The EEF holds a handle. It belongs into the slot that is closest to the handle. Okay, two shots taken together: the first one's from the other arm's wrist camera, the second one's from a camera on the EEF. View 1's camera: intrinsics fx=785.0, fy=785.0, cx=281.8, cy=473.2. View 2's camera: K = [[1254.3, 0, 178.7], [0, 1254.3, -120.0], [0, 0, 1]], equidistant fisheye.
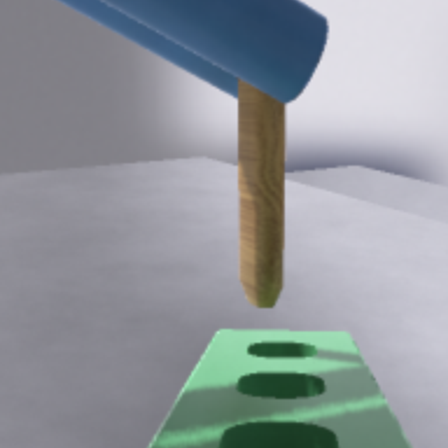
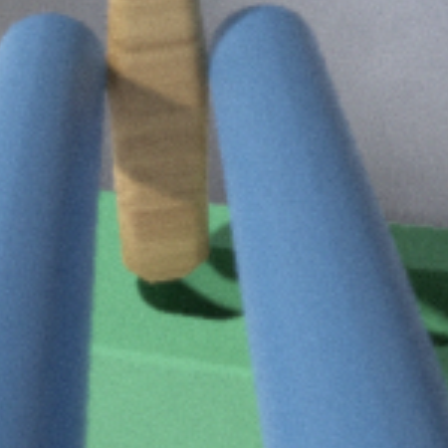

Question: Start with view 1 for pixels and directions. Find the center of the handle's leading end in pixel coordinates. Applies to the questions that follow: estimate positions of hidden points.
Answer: (261, 304)
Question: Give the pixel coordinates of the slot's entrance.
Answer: (282, 349)
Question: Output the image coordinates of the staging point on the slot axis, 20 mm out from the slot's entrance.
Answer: (284, 239)
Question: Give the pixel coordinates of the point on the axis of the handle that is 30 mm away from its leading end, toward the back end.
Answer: (261, 130)
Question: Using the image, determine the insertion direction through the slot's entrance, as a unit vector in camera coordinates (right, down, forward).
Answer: [-0.02, 0.95, 0.31]
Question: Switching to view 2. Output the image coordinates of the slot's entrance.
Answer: (201, 280)
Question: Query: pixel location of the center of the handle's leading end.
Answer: (166, 269)
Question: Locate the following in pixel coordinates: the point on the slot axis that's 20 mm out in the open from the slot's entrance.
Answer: (183, 198)
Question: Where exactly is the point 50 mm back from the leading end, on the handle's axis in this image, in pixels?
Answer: (155, 24)
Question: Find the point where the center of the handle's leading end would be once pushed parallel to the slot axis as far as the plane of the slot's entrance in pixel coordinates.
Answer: (174, 300)
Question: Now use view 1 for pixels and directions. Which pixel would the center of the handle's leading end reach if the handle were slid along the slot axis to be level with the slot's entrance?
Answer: (260, 346)
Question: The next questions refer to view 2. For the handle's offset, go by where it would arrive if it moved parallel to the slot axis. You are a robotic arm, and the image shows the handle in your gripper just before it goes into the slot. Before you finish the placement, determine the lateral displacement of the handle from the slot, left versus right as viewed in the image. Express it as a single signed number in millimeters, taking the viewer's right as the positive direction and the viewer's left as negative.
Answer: -4.5 mm
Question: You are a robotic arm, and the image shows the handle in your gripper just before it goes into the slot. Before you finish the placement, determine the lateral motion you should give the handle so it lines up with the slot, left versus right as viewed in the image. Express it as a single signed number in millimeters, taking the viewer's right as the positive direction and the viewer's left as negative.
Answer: +4.5 mm
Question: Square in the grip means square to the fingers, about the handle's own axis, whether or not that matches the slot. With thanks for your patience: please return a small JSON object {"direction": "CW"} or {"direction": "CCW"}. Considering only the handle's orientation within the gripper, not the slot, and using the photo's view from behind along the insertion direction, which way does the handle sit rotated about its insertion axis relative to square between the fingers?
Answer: {"direction": "CCW"}
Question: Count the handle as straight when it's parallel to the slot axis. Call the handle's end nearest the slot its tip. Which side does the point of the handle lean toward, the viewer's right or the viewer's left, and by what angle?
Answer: The viewer's left, 6°
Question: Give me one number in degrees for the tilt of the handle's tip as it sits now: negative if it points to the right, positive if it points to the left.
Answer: +6°
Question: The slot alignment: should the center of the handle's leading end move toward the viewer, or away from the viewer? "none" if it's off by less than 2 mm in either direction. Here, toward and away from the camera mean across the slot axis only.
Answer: away
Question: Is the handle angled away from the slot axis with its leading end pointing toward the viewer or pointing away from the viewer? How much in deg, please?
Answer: away, 3°
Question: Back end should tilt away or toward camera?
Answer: away
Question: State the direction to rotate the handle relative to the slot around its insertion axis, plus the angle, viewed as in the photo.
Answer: clockwise, 25°
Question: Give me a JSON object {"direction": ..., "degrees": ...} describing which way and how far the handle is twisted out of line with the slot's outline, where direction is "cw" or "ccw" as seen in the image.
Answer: {"direction": "ccw", "degrees": 25}
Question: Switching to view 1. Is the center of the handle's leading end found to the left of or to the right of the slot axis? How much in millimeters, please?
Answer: left, 4.1 mm
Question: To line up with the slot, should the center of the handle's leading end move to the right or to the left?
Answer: right
